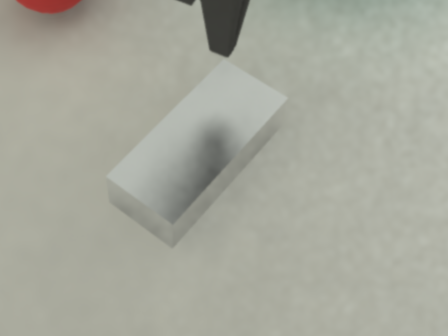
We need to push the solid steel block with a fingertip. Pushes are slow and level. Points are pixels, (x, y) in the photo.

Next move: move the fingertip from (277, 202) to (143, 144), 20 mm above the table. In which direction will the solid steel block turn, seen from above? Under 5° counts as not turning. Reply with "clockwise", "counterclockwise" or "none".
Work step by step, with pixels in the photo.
In the photo, it goes mostly left.
The center of mass is at (199, 149). Projected to the push's height, it's at (199, 142).
The push's line passes below the center of mass.
Pushing left, below the center of mass, turns it clockwise.
Answer: clockwise
